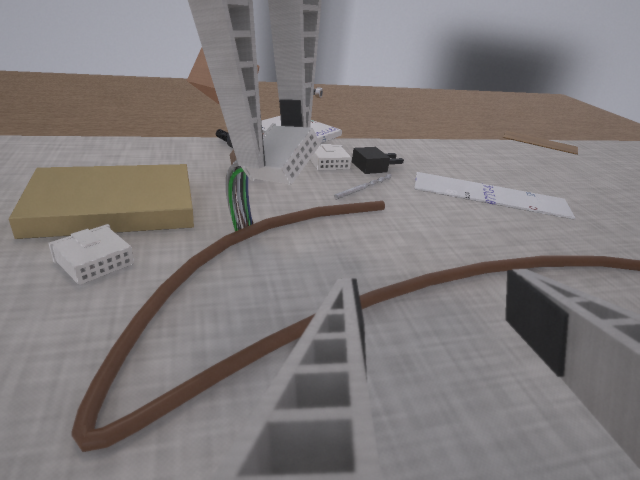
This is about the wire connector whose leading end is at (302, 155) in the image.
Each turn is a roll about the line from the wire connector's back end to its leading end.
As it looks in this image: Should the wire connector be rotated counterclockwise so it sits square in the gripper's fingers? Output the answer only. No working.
no

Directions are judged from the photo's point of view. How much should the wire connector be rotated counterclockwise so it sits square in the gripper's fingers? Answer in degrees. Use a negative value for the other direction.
-31.6

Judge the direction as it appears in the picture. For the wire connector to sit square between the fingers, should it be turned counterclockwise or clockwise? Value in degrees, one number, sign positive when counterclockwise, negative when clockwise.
-31.6

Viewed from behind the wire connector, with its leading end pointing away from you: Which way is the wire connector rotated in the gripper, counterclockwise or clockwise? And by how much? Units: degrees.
31.6° clockwise
